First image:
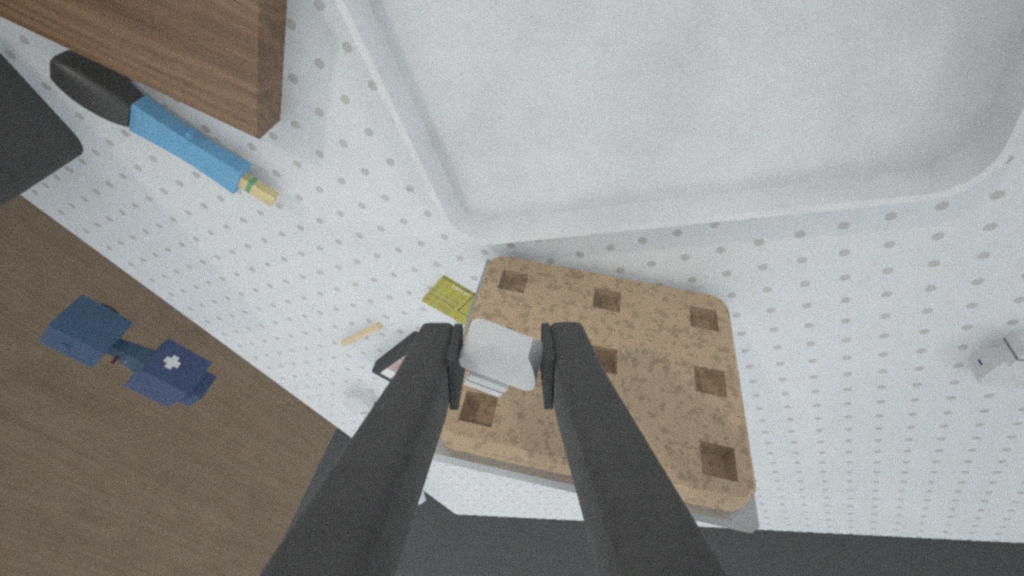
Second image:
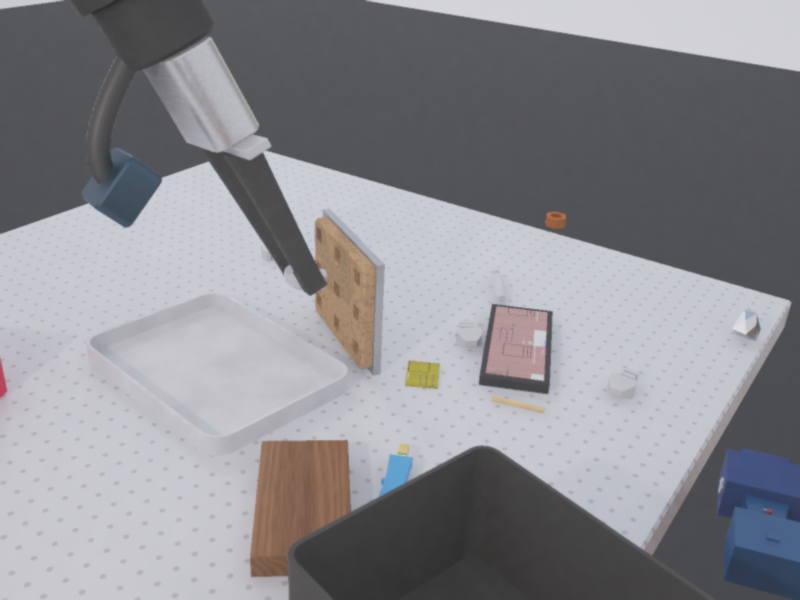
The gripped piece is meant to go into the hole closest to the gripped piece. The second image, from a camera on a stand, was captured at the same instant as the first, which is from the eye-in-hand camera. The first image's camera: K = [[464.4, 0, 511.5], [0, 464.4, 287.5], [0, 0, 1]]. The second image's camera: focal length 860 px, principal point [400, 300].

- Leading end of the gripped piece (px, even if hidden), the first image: [486, 374]
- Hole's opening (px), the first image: [478, 408]
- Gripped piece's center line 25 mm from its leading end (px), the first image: [509, 345]
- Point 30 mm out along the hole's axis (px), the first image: [480, 357]
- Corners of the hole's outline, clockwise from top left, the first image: [466, 390], [498, 397], [491, 427], [457, 420]
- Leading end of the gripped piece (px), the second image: [324, 279]
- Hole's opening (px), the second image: [357, 276]
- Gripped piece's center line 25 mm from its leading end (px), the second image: [289, 274]
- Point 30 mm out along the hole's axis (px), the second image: [316, 283]
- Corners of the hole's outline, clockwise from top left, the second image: [354, 266], [360, 273], [359, 287], [353, 280]
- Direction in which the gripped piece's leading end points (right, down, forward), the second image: [0.95, 0.13, 0.27]
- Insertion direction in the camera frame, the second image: [0.91, -0.17, 0.39]
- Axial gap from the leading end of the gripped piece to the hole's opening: 0.023 m
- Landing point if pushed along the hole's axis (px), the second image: [355, 274]
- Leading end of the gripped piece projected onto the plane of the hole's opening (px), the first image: [484, 412]
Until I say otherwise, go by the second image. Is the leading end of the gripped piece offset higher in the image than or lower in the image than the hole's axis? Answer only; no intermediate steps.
Higher
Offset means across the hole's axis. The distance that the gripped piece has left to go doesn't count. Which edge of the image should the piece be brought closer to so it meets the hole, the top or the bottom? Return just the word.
bottom
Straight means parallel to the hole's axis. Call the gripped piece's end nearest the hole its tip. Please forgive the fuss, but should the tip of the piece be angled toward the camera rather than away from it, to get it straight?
No
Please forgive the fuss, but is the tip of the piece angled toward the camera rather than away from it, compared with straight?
Yes
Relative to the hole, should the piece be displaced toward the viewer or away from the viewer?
Toward the viewer
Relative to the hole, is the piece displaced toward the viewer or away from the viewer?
Away from the viewer
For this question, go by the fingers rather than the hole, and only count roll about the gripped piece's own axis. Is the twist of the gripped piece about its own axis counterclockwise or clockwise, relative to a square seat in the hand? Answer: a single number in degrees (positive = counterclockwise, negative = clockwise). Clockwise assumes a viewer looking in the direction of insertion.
-17
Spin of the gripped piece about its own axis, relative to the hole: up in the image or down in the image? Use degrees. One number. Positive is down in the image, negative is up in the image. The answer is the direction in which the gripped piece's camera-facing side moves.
3
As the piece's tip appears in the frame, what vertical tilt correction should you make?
Tip tilted up
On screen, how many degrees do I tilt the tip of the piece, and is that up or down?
17°, up
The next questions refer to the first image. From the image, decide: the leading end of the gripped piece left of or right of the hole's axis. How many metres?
Right, 0.002 m
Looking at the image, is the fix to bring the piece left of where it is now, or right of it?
The fix is to bring it left.
